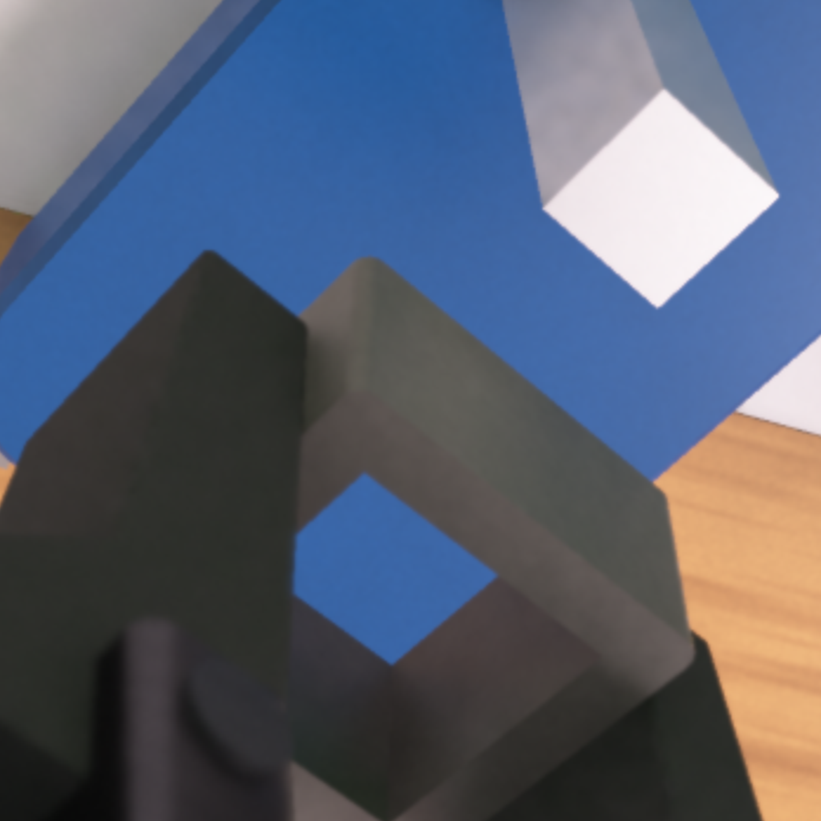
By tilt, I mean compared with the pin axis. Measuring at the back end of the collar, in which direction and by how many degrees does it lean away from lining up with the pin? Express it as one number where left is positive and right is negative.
+2°
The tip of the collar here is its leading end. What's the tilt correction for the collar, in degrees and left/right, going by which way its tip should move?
2° left
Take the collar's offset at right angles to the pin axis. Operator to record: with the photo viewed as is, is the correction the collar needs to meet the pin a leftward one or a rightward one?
Rightward
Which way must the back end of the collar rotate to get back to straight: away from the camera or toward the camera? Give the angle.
Toward the camera, 2°
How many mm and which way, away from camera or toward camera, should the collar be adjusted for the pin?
13.6 mm toward the camera.
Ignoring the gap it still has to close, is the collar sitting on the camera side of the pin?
No
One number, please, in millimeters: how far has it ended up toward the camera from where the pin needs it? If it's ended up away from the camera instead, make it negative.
-13.6 mm
